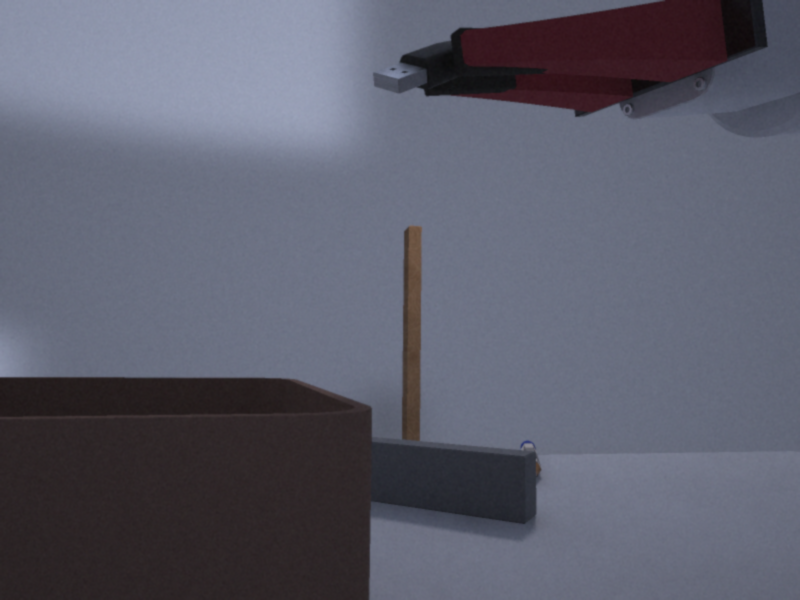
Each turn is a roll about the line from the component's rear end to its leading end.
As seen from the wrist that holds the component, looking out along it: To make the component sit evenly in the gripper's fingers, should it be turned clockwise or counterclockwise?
clockwise
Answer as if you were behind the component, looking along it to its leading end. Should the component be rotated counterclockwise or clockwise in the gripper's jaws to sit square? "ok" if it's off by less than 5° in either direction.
clockwise
